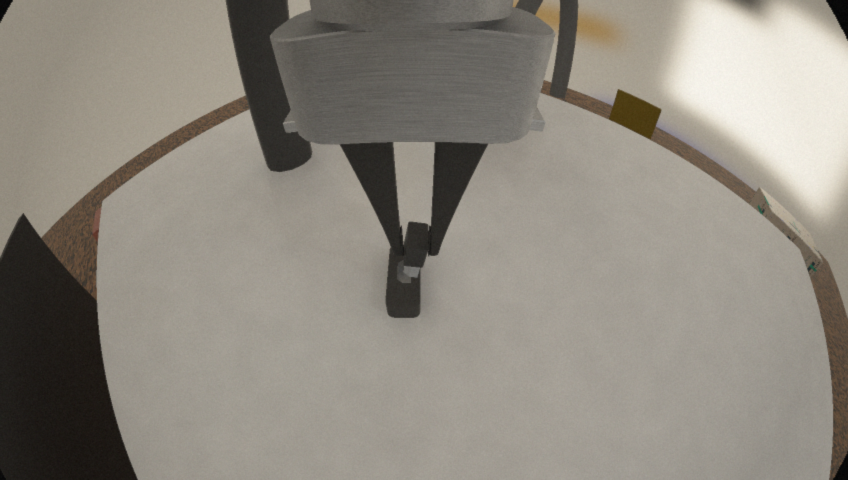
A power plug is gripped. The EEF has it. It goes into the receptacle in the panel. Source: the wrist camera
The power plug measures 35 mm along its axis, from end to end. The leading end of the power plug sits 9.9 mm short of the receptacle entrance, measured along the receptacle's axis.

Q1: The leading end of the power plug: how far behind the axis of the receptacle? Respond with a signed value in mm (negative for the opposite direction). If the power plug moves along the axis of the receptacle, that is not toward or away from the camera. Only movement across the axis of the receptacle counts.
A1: -1.9
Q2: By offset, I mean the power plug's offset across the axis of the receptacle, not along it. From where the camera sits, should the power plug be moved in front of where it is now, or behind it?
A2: behind
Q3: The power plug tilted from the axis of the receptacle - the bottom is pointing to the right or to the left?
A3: left
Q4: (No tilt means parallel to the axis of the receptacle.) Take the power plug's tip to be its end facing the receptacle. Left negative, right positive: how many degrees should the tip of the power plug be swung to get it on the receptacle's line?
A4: 10°
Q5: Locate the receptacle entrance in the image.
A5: [404, 270]
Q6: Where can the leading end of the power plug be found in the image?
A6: [410, 264]
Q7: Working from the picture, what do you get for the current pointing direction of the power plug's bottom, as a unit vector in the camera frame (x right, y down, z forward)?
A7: [-0.17, 0.64, 0.75]
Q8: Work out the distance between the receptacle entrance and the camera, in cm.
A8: 24.3 cm
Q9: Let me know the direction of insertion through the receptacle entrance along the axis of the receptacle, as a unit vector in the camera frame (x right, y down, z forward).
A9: [0.00, 0.68, 0.74]
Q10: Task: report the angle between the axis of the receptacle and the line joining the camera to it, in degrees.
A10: 38°
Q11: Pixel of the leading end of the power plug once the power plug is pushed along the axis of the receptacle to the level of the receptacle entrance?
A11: [410, 272]
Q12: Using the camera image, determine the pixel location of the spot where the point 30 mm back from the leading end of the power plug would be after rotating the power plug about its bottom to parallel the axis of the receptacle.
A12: [409, 238]
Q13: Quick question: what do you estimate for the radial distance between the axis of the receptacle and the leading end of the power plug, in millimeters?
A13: 5.7 mm
